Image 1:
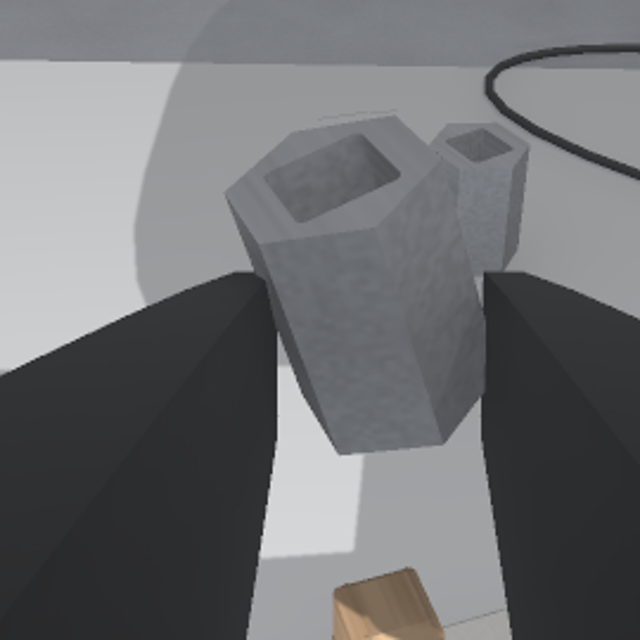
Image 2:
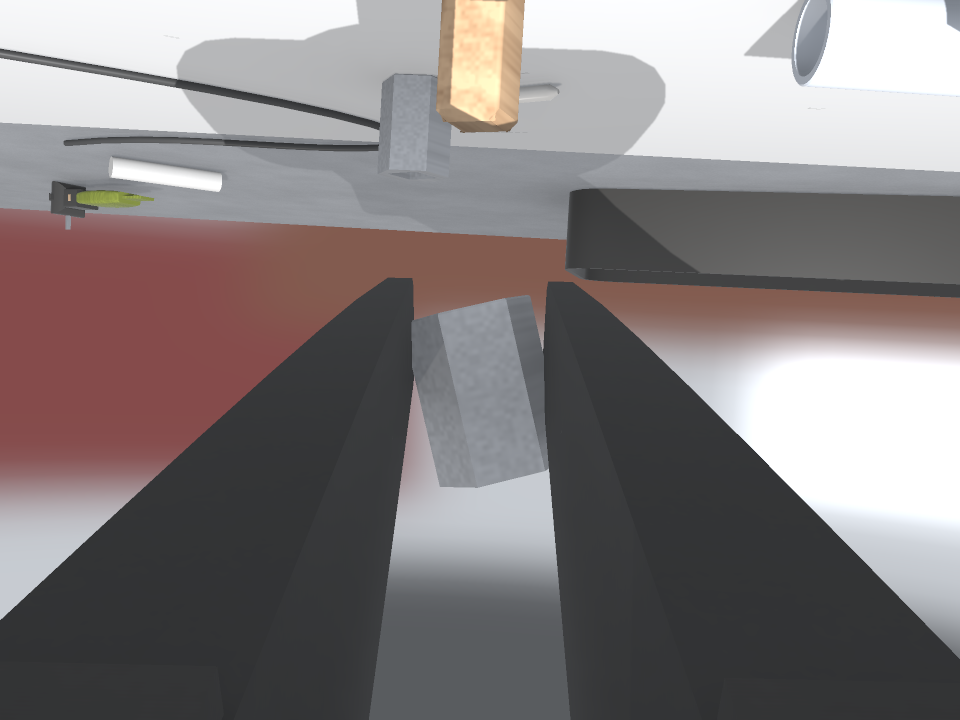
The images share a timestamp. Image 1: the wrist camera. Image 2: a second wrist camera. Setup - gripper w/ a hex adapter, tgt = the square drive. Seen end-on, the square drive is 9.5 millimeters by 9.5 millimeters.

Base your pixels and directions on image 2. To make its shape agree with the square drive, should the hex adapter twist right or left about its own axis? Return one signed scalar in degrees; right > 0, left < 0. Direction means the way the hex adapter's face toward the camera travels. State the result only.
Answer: 4
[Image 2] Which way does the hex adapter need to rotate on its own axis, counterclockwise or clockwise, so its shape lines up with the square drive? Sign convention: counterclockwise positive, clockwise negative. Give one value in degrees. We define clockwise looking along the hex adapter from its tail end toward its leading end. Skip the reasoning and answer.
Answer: -4
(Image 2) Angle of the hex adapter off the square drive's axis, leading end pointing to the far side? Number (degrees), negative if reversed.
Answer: 1
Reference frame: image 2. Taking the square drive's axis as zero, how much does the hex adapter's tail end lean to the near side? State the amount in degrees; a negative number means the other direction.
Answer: 1
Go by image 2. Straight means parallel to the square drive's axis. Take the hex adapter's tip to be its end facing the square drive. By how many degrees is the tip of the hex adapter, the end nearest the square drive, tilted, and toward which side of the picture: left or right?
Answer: 16° to the left
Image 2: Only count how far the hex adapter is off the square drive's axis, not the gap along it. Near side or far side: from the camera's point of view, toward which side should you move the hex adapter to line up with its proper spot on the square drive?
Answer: Near side
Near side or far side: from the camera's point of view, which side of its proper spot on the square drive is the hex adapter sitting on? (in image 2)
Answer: Far side
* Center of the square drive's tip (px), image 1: (388, 603)
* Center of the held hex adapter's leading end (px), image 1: (399, 385)
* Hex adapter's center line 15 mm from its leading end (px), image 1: (360, 266)
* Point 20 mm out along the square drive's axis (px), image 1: (396, 466)
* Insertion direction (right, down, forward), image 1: [-0.03, 0.86, 0.51]
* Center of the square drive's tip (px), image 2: (476, 126)
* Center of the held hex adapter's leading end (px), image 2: (466, 308)
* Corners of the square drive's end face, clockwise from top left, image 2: (441, 120), (493, 119), (511, 132), (461, 133)
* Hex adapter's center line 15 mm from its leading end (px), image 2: (488, 405)
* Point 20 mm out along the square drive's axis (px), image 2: (468, 266)
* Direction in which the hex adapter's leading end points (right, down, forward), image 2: [-0.22, -0.97, -0.03]
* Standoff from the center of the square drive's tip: 26.1 mm
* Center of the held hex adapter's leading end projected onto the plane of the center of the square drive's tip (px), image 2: (476, 133)
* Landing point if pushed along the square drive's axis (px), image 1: (389, 566)
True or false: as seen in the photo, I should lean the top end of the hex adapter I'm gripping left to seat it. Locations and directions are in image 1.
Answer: False
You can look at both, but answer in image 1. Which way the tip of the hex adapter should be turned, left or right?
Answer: It should be turned to the left.
